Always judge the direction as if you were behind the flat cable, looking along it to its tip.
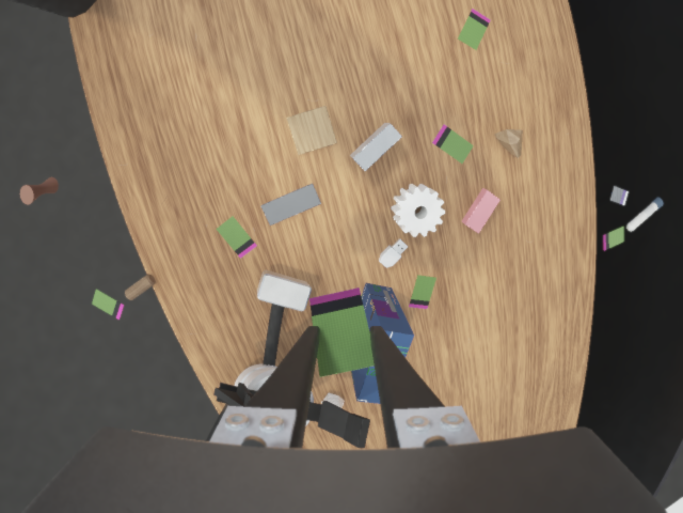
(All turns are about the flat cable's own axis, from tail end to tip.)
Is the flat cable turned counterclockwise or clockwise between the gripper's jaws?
counterclockwise
